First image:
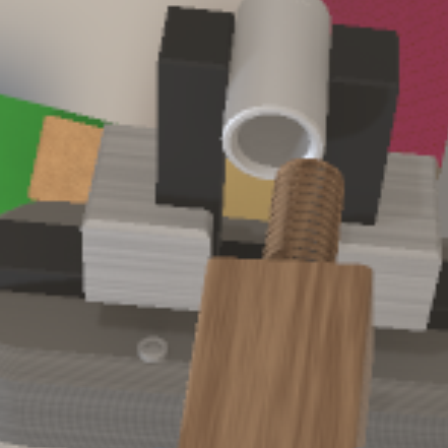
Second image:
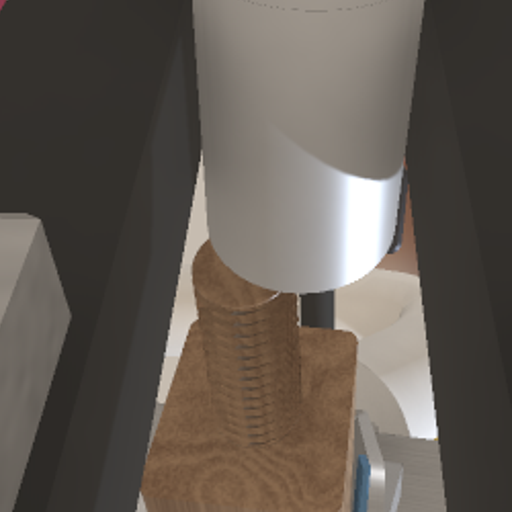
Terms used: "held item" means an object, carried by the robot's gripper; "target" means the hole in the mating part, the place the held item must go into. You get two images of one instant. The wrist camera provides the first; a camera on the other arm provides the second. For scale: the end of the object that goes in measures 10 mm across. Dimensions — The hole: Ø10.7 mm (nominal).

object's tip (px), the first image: (309, 181)
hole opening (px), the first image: (273, 146)
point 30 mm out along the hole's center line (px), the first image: (260, 307)
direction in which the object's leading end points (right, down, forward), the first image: [0.07, -0.81, 0.59]
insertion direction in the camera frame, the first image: [0.02, -0.80, 0.59]
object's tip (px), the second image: (243, 261)
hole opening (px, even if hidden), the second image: (302, 218)
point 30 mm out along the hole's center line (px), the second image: (295, 424)
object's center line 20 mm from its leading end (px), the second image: (256, 388)
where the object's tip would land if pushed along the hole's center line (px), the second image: (241, 178)
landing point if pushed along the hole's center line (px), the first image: (312, 128)
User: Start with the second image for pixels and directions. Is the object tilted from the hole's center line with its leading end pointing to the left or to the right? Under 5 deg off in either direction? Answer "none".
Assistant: none
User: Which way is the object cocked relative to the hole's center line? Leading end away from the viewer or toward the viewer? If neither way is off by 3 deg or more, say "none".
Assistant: none
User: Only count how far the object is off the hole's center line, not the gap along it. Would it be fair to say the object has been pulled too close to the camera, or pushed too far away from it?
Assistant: pushed
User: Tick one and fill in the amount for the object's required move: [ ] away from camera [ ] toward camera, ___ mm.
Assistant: Toward camera, 4.6 mm
